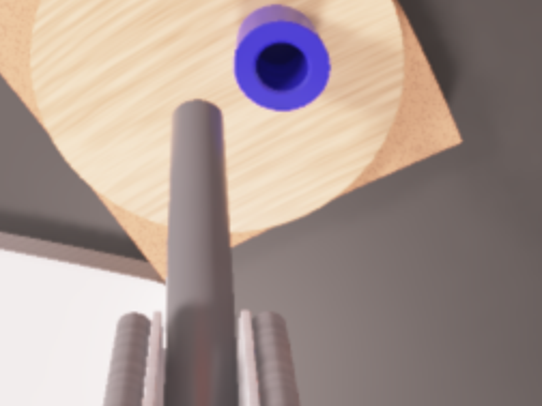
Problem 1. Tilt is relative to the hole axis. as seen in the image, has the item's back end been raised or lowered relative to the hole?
it's been lowered.
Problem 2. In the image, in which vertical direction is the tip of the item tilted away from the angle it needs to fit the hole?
Up
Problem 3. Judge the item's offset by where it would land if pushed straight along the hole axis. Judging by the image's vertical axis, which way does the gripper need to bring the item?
Up
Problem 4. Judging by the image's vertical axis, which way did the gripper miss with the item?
Down
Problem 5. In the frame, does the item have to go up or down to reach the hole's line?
It has to go up in the frame.
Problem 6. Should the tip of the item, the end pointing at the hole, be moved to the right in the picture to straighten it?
Yes
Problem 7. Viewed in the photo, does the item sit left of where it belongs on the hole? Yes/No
Yes
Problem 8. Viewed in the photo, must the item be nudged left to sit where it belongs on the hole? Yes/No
No
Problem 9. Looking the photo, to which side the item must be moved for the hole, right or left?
Right
